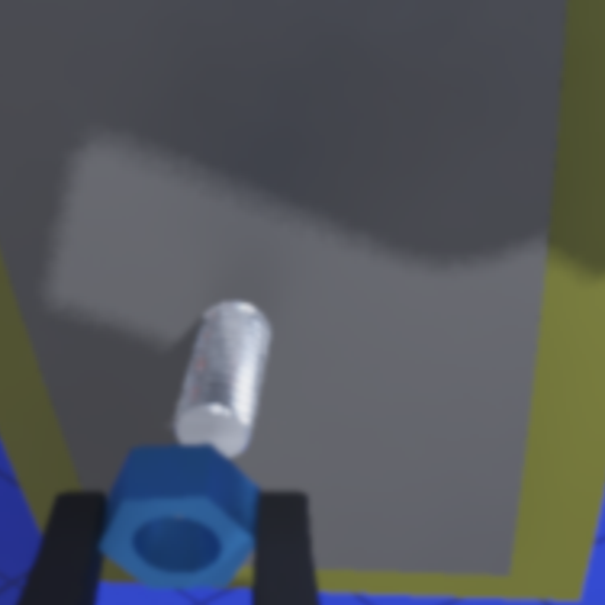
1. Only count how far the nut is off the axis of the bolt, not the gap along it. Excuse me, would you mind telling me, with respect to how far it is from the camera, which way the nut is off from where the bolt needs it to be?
Too near the camera
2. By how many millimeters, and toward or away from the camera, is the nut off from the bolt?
1.5 mm toward the camera.
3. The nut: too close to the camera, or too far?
Too close
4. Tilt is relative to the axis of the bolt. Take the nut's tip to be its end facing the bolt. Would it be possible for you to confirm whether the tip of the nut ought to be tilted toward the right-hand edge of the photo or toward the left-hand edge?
It ought to be tilted toward the right-hand edge.
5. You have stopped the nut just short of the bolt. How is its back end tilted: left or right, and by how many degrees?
Right, 5°
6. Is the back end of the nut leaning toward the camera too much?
Yes
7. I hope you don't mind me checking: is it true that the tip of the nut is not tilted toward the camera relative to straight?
Yes
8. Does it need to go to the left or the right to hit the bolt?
right
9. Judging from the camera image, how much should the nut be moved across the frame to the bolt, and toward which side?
1.8 mm toward the right
